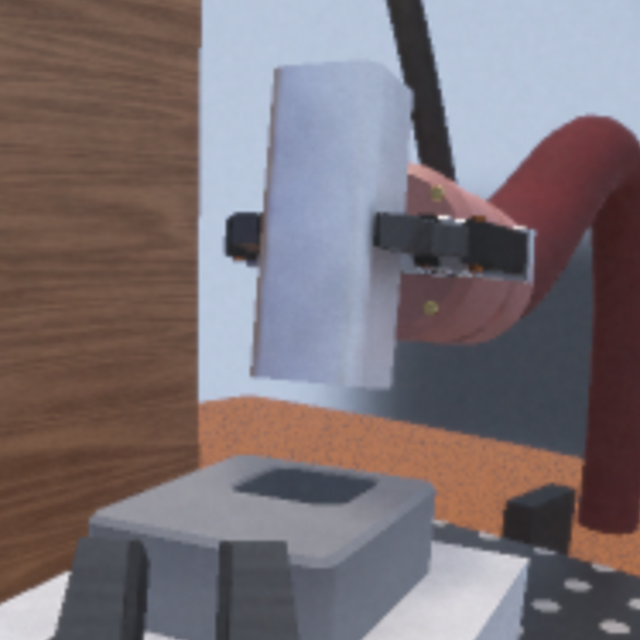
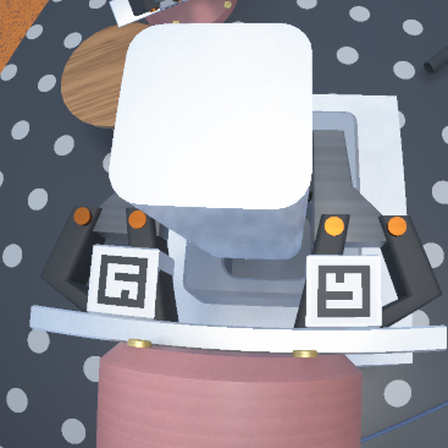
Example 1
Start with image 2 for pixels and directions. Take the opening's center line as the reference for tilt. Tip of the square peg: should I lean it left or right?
Left.
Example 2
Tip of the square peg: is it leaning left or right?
Right.
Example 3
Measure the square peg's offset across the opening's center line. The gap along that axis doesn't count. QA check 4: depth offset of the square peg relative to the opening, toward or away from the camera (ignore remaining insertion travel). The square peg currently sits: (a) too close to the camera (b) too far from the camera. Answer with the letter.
b
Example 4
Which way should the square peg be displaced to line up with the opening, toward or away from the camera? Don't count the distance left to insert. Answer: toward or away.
toward
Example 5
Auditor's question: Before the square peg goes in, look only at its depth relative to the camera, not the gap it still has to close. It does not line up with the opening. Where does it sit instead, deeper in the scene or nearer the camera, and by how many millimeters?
Deeper in the scene, 1.0 mm
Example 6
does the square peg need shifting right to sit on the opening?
yes
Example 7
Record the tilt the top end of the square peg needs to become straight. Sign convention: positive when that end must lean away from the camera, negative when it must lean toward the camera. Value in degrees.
8°
